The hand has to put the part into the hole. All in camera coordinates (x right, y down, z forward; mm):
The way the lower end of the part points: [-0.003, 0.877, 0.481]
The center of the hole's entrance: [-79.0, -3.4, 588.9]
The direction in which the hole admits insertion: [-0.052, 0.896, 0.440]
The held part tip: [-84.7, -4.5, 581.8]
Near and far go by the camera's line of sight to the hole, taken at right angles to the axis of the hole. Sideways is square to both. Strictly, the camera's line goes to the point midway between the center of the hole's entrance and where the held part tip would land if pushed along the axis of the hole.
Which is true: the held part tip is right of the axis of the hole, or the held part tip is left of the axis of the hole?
left
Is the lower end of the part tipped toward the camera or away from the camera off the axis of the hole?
away
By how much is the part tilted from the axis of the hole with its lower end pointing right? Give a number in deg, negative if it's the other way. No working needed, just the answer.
3.1
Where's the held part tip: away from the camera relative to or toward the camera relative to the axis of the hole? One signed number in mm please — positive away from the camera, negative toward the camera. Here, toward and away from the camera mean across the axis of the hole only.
-5
